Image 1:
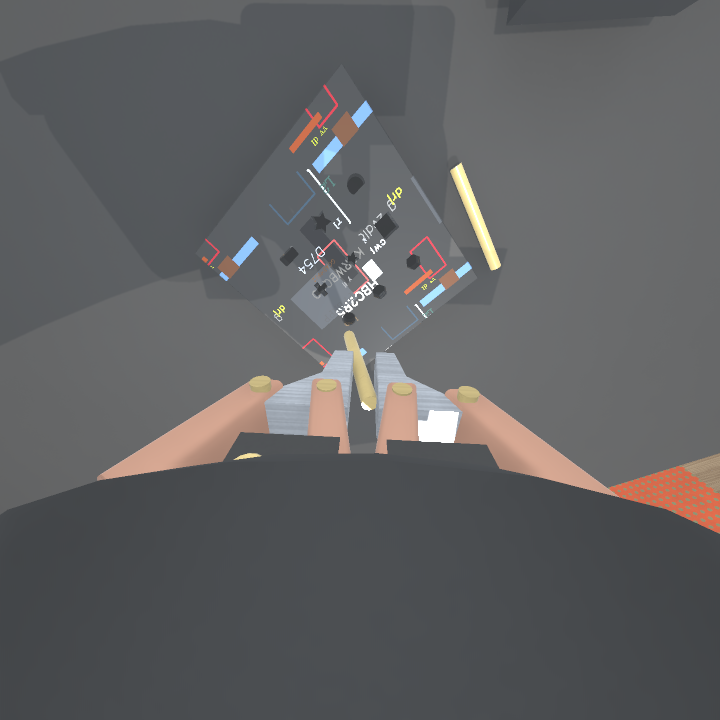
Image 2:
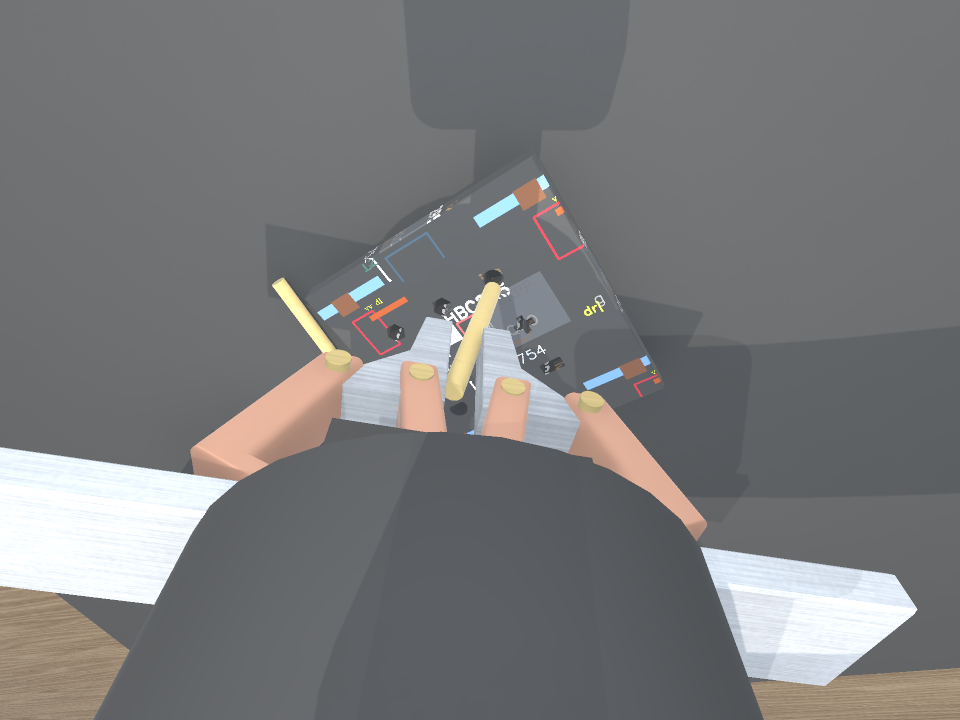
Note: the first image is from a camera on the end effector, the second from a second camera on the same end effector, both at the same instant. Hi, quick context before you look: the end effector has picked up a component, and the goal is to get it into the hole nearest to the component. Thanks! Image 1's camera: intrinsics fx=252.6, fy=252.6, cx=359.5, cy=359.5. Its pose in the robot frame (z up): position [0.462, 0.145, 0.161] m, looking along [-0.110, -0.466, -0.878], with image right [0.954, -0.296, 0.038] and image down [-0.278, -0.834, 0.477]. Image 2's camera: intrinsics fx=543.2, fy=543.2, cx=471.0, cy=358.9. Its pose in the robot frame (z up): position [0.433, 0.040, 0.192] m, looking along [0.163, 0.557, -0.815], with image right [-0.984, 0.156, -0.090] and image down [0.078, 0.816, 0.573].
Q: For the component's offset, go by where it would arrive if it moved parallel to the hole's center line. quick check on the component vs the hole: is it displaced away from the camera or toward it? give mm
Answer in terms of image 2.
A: toward the camera, 3.1 mm
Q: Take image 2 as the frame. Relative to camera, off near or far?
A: Near
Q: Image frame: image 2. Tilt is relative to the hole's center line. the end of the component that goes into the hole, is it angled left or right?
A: right
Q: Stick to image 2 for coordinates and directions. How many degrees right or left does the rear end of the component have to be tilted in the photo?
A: 6.9° right.
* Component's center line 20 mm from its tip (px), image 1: (356, 358)
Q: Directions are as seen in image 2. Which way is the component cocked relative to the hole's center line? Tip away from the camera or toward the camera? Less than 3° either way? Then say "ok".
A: ok
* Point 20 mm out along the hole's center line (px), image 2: (488, 314)
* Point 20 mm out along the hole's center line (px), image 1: (349, 336)
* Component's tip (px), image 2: (492, 289)
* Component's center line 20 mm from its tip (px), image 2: (477, 327)
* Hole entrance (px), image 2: (493, 279)
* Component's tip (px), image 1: (349, 335)
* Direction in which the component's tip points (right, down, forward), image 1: [-0.16, -0.47, 0.87]
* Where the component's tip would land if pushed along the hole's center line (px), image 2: (495, 269)
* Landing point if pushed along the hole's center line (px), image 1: (349, 325)
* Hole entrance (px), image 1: (349, 318)
